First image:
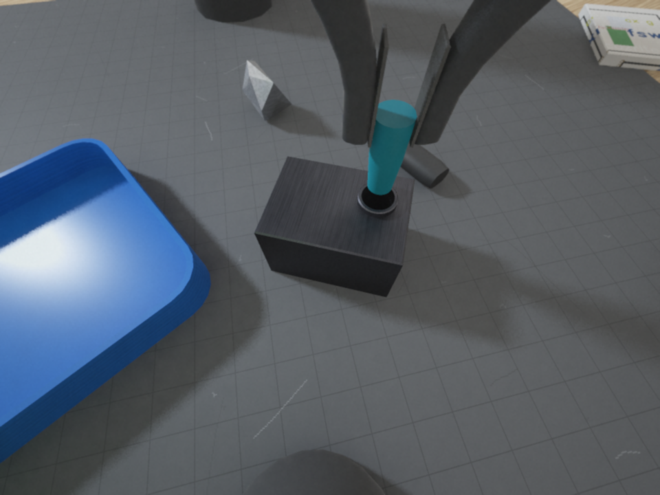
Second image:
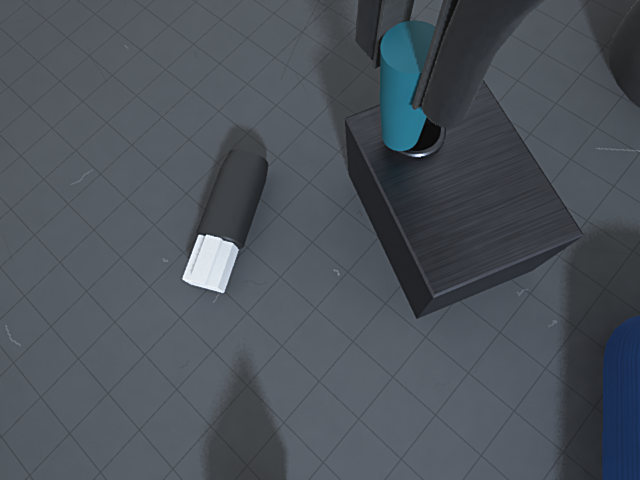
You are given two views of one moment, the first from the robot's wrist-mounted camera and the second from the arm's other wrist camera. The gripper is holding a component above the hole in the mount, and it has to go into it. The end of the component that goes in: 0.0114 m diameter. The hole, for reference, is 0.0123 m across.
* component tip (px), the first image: x=379, y=185
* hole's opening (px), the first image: x=378, y=196
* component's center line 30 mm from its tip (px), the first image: x=394, y=114
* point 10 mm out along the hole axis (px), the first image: x=382, y=177
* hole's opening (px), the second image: x=416, y=129
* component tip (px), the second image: x=400, y=134
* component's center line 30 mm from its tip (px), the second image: x=413, y=48
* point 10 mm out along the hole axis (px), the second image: x=421, y=105
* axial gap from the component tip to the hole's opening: 1.0 mm
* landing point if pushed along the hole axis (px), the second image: x=399, y=137
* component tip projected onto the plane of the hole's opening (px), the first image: x=379, y=186
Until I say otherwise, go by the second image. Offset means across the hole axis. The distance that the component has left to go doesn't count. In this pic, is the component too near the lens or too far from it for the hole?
Too near
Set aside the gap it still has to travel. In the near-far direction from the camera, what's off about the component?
It's too near the camera.
